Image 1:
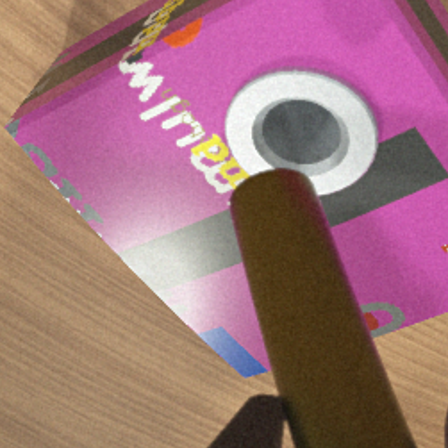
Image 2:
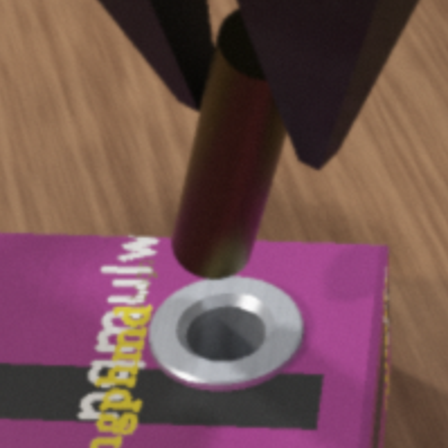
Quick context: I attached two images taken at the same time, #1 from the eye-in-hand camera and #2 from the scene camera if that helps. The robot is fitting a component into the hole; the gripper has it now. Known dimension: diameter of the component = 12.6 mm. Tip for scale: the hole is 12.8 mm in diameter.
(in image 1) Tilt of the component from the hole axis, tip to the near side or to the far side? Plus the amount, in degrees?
2° to the near side
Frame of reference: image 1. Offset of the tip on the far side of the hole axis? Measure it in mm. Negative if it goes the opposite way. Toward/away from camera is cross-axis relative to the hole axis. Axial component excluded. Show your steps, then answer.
Image 1: tip at x=272, y=200, hole at x=300, y=138
Image 2: tip at x=211, y=244, hole at x=225, y=327
Let g be the gap along the axis, d the offset away from image 1's camera, and s the offset to the right in image 1
s ≈ -1.9 mm
In image 1 it looks 9.5 mm out along the axis: 0.6 g + 0.8 d + 0.01 s = 9.5
In image 2 it looks 12.9 mm out along the axis: 0.72 g - 0.39 d - 0.57 s = 12.9
Solving: g = 16.3 mm, d = -0.3 mm
So: -0.3
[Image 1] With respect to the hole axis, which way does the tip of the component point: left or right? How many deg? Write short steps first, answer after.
Tip at x=272, y=200
30 mm back along its center line: x=329, y=376
If it were straight, that would be at x=234, y=365
The difference has a component of 96.1 px right
At about 8.88 px/mm, that's 96.1 / 8.88 = 10.8 mm
Its rear end leans asin(10.8 / 30) = 21° that way, so its tip points left
So: 21° left
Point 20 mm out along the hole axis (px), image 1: x=282, y=221
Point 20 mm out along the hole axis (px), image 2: x=216, y=233
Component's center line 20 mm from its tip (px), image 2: x=229, y=176
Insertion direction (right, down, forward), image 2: [-0.02, 0.76, 0.65]
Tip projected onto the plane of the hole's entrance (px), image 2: x=219, y=320
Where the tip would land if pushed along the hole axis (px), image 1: x=288, y=134
